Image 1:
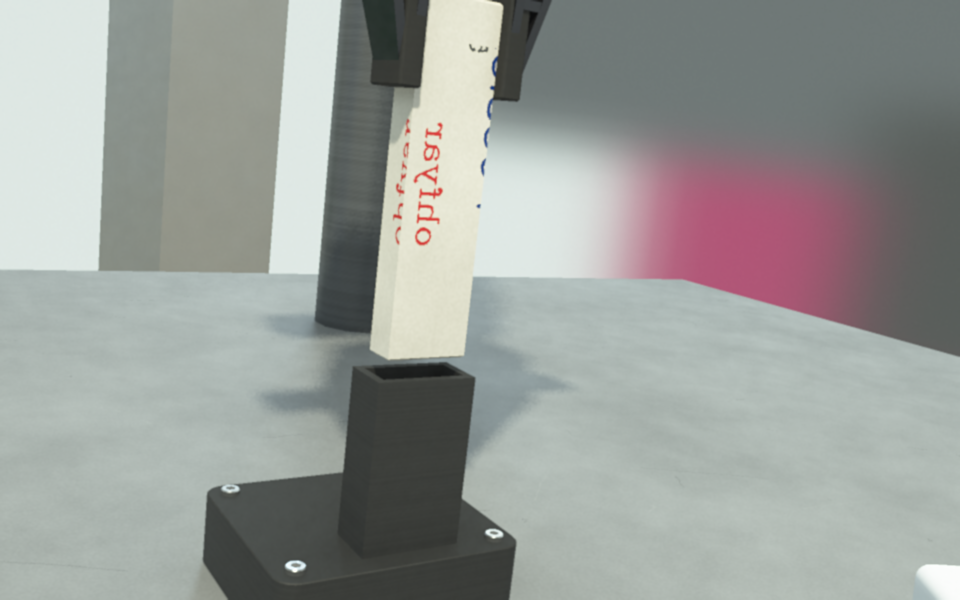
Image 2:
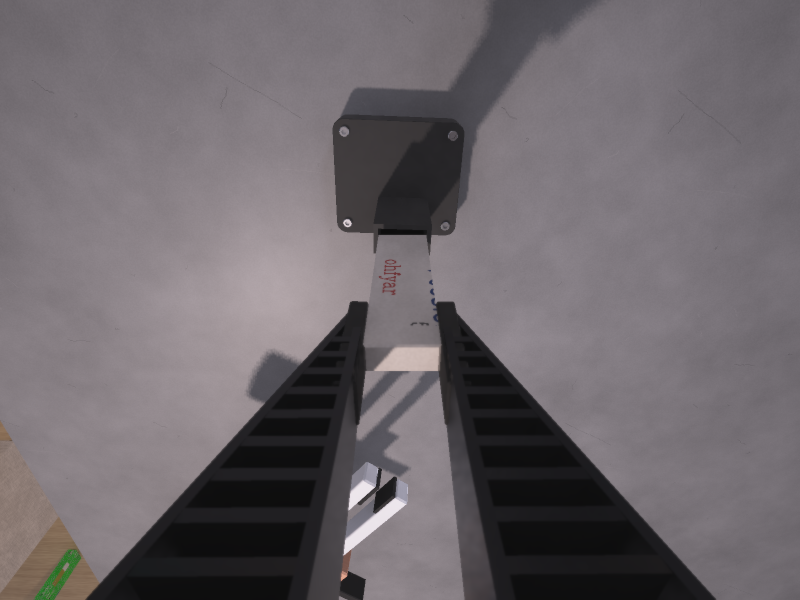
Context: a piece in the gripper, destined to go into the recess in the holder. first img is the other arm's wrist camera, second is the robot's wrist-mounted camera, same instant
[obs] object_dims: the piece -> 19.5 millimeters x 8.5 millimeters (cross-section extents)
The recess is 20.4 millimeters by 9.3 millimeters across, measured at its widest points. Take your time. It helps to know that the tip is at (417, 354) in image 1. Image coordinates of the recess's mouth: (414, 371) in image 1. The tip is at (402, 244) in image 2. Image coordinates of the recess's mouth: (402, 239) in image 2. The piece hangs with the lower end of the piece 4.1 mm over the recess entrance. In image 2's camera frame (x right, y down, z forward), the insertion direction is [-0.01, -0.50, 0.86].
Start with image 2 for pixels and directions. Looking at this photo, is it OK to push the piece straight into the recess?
Yes. It's lined up and straight, so guide it straight in.
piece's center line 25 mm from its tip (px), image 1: (428, 244)
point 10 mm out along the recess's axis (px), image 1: (419, 328)
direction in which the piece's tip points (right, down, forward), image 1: [-0.11, 0.98, 0.18]
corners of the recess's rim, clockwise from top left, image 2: (378, 228), (426, 230), (425, 250), (378, 249)
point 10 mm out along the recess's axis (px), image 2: (402, 249)
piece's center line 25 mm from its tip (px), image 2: (402, 269)
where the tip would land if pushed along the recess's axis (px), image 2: (402, 240)
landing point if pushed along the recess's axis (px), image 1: (415, 372)
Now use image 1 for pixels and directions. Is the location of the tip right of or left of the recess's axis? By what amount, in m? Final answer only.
0.0002 m right
